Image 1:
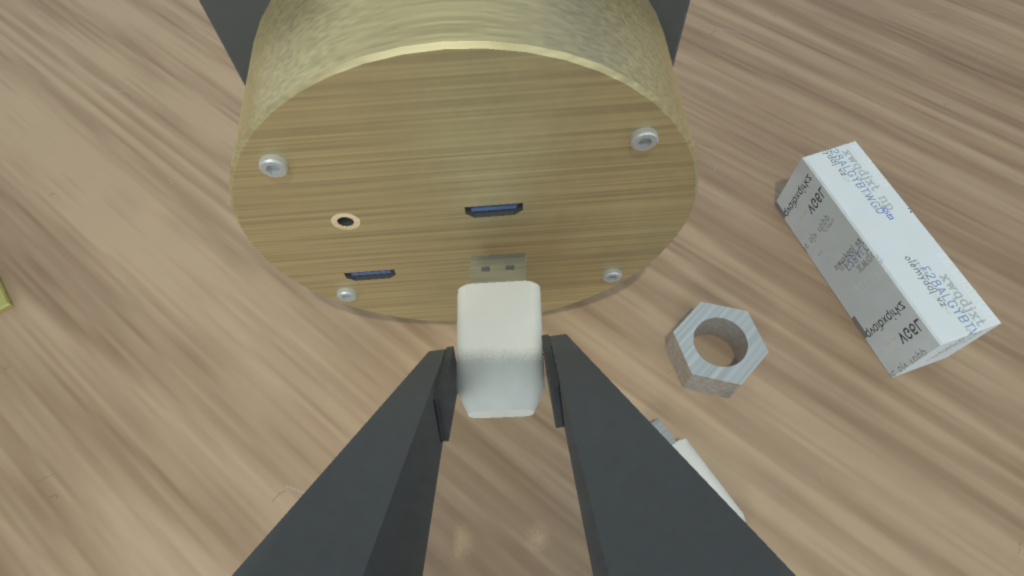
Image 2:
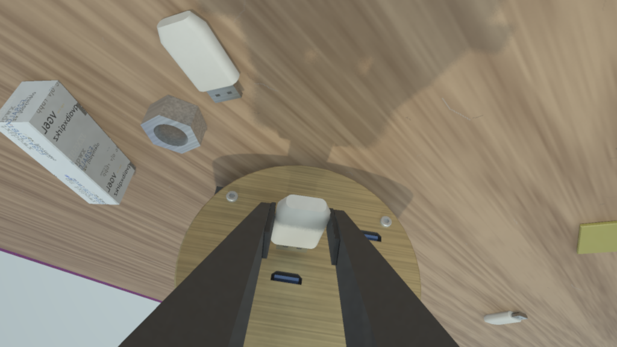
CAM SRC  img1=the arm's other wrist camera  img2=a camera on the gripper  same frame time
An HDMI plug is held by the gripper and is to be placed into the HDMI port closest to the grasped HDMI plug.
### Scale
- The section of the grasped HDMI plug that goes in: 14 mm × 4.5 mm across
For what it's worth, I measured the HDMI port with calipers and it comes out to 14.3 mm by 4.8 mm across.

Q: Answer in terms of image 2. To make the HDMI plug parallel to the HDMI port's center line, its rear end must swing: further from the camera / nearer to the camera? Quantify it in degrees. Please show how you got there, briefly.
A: Tip at [291, 246]
30 mm back along its center line: [301, 217]
If it were straight, that would be at [298, 217]
The difference has a component of 1.6 px further from the camera
At about 2.27 px/mm, that's 1.6 / 2.27 = 0.7 mm
Its rear end leans asin(0.7 / 30) = 1° that way, so its tip points nearer to the camera
=> 1° nearer

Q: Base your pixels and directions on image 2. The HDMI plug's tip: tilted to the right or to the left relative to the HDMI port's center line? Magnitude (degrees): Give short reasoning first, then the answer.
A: Tip at [291, 246]
30 mm back along its center line: [301, 217]
If it were straight, that would be at [298, 217]
The difference has a component of 3.3 px to the right
At about 2.53 px/mm, that's 3.3 / 2.53 = 1.3 mm
Its rear end leans asin(1.3 / 30) = 2° that way, so its tip points to the left
=> 2° left

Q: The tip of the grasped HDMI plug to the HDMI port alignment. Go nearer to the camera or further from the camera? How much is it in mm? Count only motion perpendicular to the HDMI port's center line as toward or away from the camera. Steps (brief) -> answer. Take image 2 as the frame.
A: Image 2: tip at [291, 246], HDMI port at [286, 277]
Image 1: tip at [498, 258], HDMI port at [494, 210]
Let g be the gap along the axis, d the offset away from image 2's camera, and s the offset to the right in image 2
s ≈ -1.2 mm
In image 2 it looks 13.8 mm out along the axis: 0.31 g + 0.95 d + 0.01 s = 13.8
In image 1 it looks 12.3 mm out along the axis: 0.82 g + 0.58 d - 0.04 s = 12.3
Solving: g = 6.1 mm, d = 12.6 mm
=> 12.6 mm nearer

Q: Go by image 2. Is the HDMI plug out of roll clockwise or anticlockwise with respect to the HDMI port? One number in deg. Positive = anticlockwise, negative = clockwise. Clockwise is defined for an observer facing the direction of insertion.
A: 3
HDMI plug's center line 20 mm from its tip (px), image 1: [499, 328]
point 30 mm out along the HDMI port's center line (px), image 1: [501, 320]
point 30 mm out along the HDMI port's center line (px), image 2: [292, 253]
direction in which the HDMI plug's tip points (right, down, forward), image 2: [-0.17, 0.55, 0.82]
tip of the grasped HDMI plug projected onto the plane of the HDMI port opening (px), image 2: [290, 251]
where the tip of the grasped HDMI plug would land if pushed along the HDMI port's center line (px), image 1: [497, 238]
